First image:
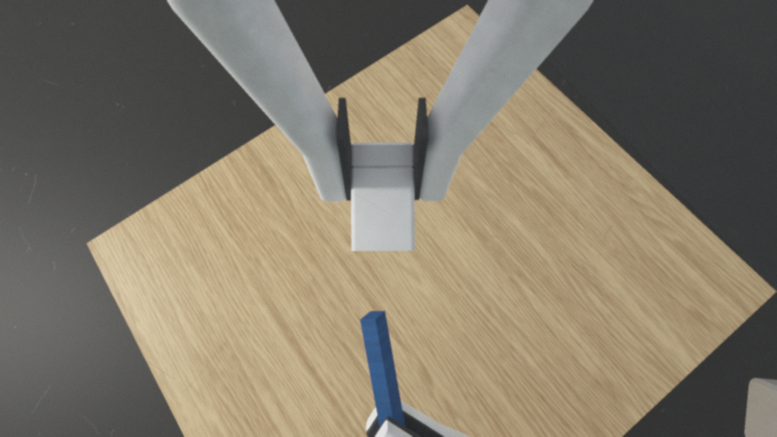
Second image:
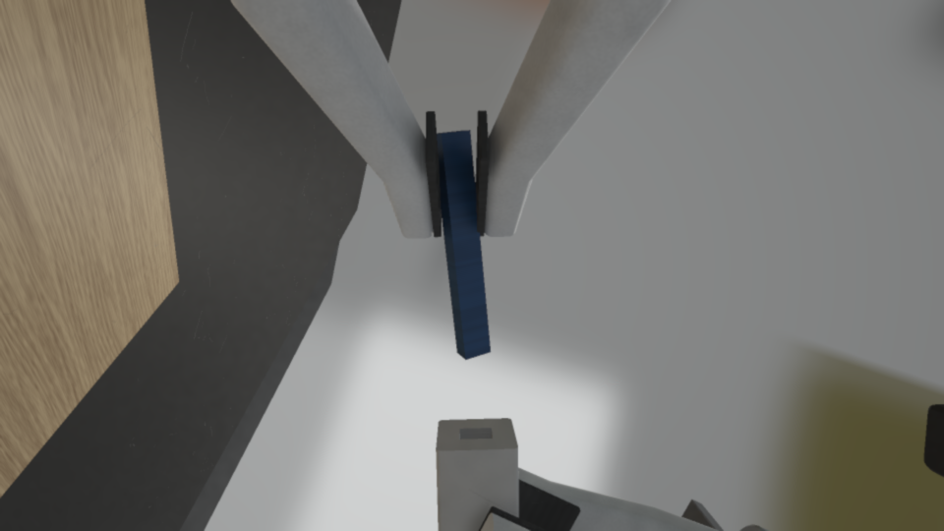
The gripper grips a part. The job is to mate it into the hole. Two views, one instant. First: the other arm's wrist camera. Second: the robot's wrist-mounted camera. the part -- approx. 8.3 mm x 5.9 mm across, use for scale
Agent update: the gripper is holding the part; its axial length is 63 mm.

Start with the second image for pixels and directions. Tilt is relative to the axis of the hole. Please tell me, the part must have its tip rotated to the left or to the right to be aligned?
To the left.
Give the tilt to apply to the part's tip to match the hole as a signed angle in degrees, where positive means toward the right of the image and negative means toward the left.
-4°
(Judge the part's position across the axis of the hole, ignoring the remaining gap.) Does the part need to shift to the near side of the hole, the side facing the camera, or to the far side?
near
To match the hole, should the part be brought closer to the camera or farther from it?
Closer
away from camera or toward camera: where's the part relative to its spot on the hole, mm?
away from camera, 4 mm
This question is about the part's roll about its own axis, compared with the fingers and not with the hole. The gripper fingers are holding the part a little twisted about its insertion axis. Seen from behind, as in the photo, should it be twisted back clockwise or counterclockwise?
Clockwise
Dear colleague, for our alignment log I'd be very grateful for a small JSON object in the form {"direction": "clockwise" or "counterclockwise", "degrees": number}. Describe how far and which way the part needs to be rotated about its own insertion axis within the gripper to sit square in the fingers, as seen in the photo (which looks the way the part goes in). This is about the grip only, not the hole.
{"direction": "clockwise", "degrees": 25}
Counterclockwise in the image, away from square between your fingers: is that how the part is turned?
Yes
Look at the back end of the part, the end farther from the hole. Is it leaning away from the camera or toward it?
Toward it
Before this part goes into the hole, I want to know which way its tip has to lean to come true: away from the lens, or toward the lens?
Toward the lens
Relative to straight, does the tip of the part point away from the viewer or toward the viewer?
away
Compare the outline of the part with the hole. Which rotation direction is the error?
Counterclockwise
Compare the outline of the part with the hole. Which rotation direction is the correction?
Clockwise
